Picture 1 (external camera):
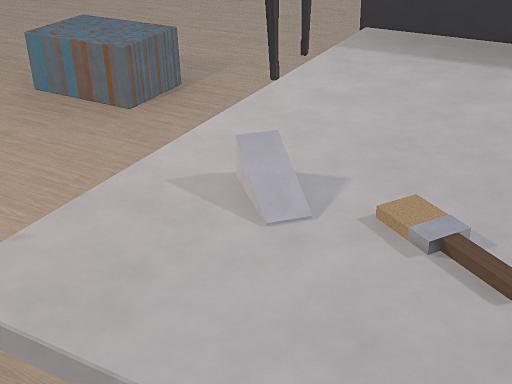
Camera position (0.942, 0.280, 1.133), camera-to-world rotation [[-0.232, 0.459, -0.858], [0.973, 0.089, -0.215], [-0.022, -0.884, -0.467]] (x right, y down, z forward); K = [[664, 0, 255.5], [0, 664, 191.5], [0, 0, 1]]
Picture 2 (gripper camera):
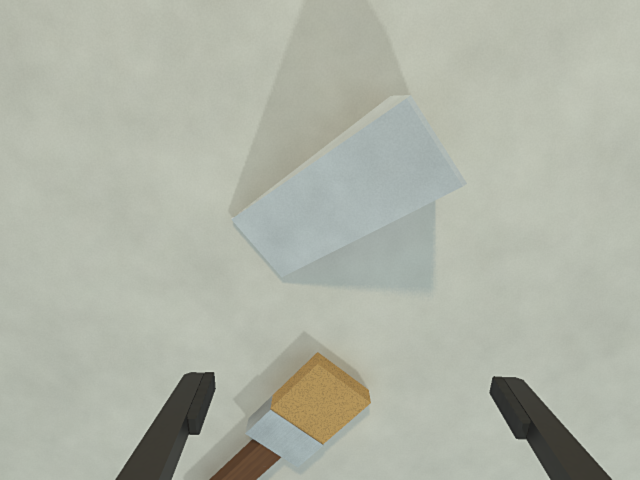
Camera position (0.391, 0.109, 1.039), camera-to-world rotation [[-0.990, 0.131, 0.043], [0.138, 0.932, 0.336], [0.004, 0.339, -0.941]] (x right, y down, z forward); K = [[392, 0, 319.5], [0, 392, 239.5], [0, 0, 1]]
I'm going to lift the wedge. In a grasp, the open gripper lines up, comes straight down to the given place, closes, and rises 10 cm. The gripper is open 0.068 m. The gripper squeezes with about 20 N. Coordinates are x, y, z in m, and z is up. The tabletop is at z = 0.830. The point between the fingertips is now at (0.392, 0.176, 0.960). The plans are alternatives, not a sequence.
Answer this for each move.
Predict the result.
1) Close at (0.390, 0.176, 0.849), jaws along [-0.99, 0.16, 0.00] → It slips out of the fingers as they lift.
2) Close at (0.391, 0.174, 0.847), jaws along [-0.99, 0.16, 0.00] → It slips out of the fingers as they lift.
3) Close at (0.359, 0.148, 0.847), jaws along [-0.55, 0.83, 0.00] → It's held firmly, and lifts cleanly.
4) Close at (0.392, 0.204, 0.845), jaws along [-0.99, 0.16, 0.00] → The fingers miss it, and close on air.
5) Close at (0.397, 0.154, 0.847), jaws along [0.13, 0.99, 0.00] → It slips out of the fingers as they lift.
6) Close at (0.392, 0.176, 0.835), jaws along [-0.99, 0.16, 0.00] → A finger hits the wedge on the way in.
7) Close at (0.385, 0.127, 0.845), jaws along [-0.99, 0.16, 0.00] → A finger hits the wedge on the way in.
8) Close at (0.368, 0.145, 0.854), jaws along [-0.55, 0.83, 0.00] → It's held firmly, and lifts cleanly.
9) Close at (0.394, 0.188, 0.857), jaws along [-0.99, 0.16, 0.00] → The fingers miss it, and close on air.
